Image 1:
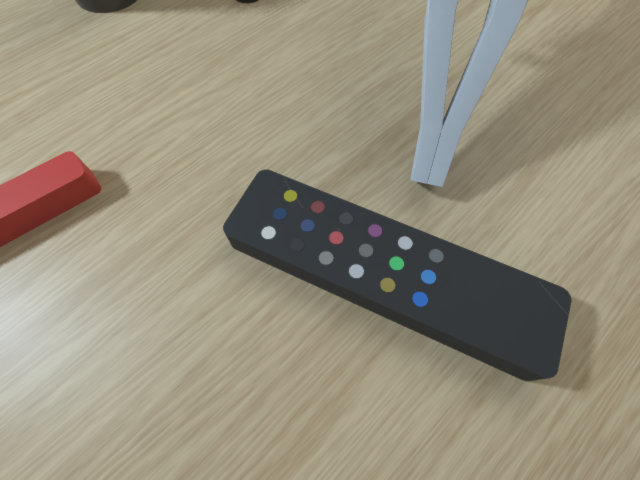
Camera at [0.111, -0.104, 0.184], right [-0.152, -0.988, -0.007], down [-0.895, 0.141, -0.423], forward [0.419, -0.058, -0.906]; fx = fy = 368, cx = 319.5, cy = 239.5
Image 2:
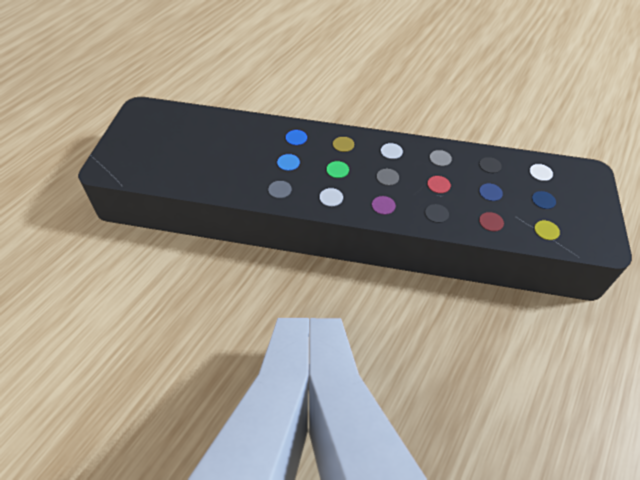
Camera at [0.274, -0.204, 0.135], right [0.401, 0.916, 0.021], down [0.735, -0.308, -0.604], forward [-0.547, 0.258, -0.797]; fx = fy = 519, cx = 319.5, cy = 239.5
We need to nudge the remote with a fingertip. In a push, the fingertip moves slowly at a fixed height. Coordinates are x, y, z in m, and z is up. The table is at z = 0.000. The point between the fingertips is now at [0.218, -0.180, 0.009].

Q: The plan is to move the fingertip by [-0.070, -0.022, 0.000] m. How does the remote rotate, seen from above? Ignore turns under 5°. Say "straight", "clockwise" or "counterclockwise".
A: clockwise
